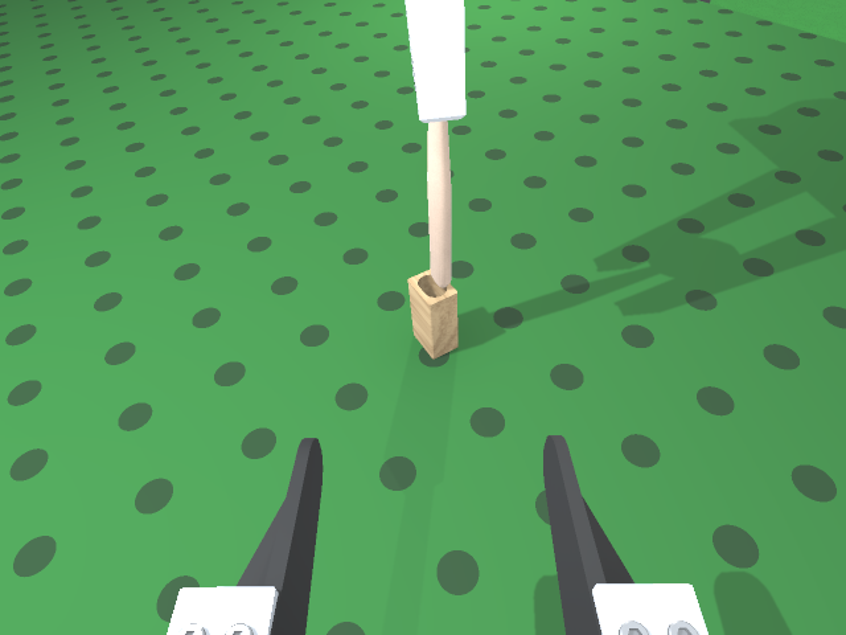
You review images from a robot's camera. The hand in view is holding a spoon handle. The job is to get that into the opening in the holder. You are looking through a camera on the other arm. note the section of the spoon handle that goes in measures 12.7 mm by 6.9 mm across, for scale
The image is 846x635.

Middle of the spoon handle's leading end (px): (440, 282)
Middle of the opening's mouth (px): (432, 285)
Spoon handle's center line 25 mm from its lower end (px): (440, 243)
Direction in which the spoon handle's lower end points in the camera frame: [0.04, 0.68, 0.73]

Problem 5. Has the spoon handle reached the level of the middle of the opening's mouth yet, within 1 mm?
Yes
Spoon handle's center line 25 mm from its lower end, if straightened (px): (439, 243)
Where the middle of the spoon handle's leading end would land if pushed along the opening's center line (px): (440, 283)

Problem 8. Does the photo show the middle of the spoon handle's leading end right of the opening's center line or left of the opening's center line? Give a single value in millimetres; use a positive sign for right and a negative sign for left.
4.5

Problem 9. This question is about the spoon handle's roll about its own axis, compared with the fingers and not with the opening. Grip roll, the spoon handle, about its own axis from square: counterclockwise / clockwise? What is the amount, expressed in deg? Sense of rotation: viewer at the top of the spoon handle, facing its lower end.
27 deg counterclockwise
